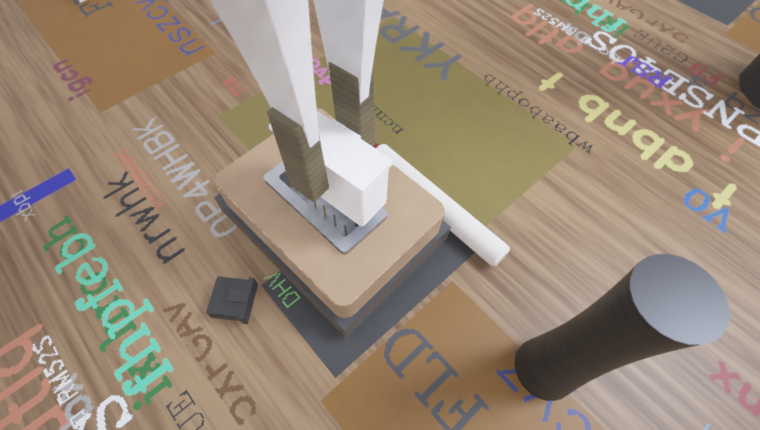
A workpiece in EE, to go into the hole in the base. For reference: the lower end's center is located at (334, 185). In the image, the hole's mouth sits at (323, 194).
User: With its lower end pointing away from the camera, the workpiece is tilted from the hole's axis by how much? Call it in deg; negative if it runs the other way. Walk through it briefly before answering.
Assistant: Lower end at (334, 185)
20 mm back along its center line: (330, 151)
If it were straight, that would be at (330, 151)
The difference has a component of 0.2 px towards the camera
At about 2.38 px/mm, that's 0.2 / 2.38 = 0.1 mm
Its back end leans asin(0.1 / 20) = 0° that way
So: 0
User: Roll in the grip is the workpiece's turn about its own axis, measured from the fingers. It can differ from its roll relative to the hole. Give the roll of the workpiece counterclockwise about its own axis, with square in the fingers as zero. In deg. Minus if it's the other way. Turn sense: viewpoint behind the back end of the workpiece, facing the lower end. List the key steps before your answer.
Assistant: Across its lower end, its midline runs from (321, 198) to (347, 173)
Square in the fingers, that would run from (321, 198) to (347, 173)
So it's rolled about 0°
So: 0
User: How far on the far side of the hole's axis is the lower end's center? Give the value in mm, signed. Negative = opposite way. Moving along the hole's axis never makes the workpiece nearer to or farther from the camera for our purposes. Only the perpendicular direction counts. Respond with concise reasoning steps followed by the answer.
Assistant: Lower end at (334, 185), hole at (323, 194)
Gap along the axis ≈ 9.2 mm
Pushed straight in, it lands at (336, 198)
Its miss has a component of 5.5 px towards the camera
Scale that way ≈ 2.15 px/mm
Offset = 5.5 / 2.15 = 2.6 mm
So: -2.6
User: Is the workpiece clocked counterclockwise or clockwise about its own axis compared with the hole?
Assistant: counterclockwise
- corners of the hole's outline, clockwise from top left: (277, 176), (305, 156), (372, 213), (344, 238)
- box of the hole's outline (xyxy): [277, 156, 372, 238]
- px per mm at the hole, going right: 2.6
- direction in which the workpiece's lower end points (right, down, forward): [-0.01, 0.49, 0.87]
